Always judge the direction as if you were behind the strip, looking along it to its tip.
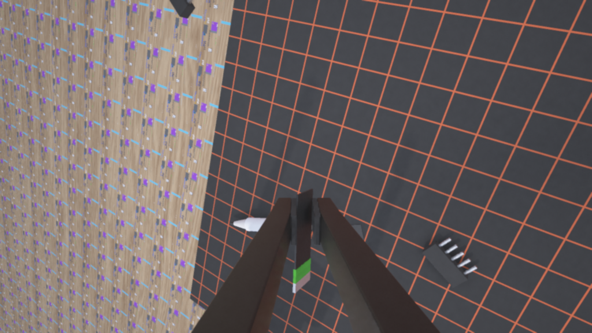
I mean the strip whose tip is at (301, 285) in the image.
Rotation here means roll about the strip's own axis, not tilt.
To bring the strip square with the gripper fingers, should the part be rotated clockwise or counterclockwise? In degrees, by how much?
29.1° counterclockwise
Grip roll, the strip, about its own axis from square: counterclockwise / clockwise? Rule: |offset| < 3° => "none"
Clockwise
